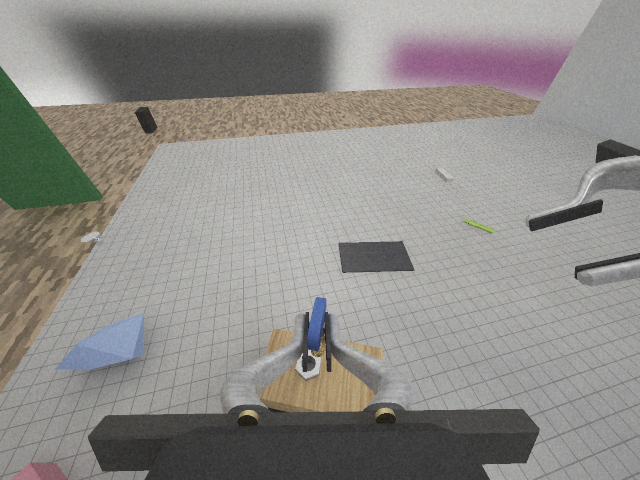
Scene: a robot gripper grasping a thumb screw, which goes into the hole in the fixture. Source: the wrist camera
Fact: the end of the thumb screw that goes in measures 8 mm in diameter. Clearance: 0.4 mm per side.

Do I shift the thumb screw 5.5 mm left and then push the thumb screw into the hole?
No. Swing the thumb screw's top 6° toward the camera, pivoting on its tip. Then make that move, and guide it straight in.
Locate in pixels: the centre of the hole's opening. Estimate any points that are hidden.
(308, 363)
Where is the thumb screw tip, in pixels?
(317, 350)
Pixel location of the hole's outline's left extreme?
(301, 363)
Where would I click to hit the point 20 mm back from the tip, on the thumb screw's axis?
(317, 330)
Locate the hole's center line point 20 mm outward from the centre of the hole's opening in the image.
(307, 351)
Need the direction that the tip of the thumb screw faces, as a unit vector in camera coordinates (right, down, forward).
[-0.01, 0.78, 0.63]
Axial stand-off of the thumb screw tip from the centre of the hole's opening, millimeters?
22.1 mm
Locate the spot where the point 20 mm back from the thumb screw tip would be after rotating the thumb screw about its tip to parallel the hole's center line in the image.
(317, 334)
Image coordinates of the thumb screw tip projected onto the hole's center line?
(307, 349)
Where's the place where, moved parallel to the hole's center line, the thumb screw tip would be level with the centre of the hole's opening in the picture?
(317, 363)
